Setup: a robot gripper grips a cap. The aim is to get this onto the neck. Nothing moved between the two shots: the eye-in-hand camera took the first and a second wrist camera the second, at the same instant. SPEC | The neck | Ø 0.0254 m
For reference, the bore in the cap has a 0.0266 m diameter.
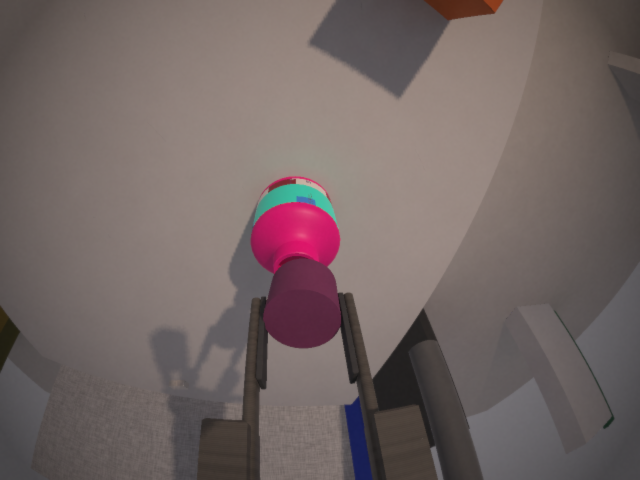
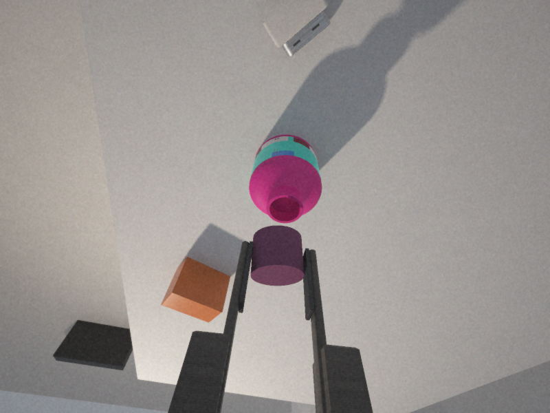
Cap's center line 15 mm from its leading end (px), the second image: x=277, y=260
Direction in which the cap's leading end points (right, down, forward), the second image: [0.00, -0.79, 0.62]

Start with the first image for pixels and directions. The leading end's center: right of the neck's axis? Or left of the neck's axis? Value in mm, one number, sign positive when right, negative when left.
3

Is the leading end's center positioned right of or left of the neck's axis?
Right
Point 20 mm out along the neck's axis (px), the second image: x=284, y=230
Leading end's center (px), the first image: x=303, y=287
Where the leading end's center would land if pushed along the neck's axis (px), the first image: x=302, y=259
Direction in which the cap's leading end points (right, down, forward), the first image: [-0.01, -0.41, 0.91]
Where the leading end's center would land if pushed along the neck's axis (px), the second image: x=278, y=217
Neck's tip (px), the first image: x=296, y=270
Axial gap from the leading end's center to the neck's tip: 20 mm

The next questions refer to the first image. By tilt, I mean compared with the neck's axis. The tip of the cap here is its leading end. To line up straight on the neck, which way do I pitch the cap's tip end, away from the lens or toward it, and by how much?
Toward the lens, 14°

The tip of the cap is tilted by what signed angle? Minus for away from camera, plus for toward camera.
-14°
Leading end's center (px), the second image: x=277, y=238

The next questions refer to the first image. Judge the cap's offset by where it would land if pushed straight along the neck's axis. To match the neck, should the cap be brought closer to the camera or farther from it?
Farther

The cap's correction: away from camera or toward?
Away from the camera.

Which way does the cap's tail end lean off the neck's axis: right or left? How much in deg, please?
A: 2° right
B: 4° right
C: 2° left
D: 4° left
D
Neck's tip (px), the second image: x=284, y=209
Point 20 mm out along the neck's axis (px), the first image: x=297, y=298

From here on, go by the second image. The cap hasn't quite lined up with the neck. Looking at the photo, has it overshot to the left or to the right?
It has overshot to the left.

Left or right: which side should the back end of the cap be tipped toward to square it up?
Left

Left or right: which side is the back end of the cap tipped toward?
Right
